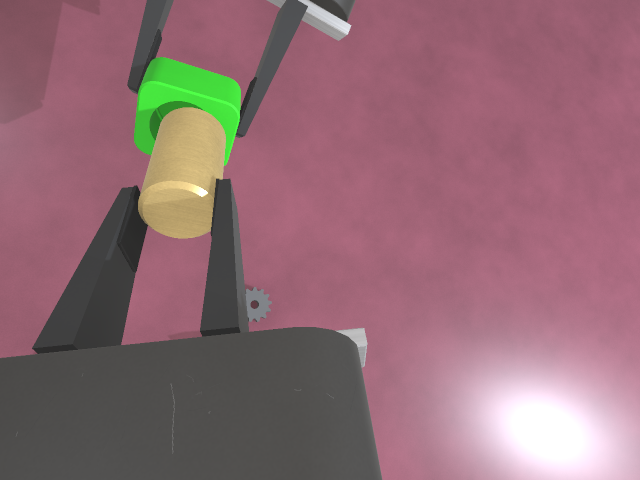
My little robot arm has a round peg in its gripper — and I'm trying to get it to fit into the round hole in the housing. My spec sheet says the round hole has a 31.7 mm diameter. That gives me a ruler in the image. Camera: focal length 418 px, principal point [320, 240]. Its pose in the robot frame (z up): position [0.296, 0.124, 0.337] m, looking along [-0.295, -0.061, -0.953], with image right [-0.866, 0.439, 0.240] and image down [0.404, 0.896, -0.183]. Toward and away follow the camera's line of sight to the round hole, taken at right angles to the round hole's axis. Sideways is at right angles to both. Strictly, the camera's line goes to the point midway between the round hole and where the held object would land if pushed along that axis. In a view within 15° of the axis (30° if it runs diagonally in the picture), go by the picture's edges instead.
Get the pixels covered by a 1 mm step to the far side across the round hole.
1.7
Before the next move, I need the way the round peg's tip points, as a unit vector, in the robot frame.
[-0.40, -0.74, -0.54]
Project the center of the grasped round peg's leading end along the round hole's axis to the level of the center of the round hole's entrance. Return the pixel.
[194, 131]
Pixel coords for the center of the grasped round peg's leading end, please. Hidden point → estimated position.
[193, 134]
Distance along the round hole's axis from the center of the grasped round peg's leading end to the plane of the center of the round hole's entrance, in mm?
2.6 mm
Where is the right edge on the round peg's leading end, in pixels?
[221, 141]
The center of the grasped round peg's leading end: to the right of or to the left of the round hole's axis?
Right
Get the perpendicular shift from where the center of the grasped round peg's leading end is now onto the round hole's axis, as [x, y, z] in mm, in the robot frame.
[4.4, -2.2, -0.2]
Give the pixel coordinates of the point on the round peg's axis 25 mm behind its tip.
[187, 165]
